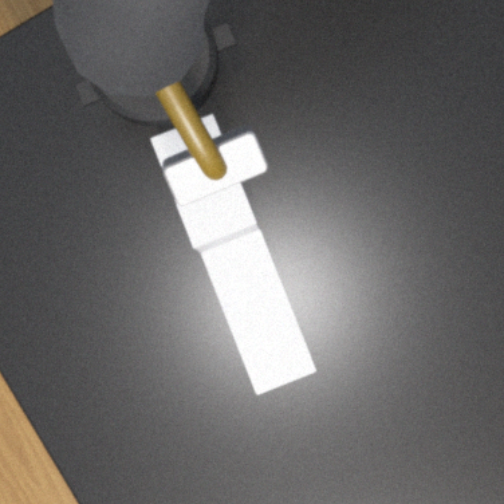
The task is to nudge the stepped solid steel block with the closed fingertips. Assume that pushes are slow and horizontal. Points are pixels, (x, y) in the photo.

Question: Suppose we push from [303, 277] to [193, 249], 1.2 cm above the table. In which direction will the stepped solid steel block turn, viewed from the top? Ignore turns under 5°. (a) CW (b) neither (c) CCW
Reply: a
